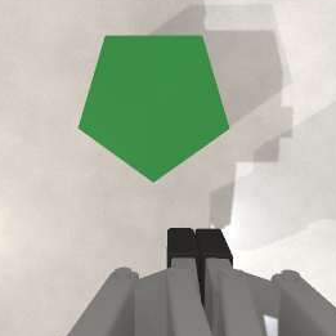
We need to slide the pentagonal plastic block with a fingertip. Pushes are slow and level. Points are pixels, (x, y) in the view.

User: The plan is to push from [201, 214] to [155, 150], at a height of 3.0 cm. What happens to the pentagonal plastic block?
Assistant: It slides, and turns clockwise by about 30° (seen from above).
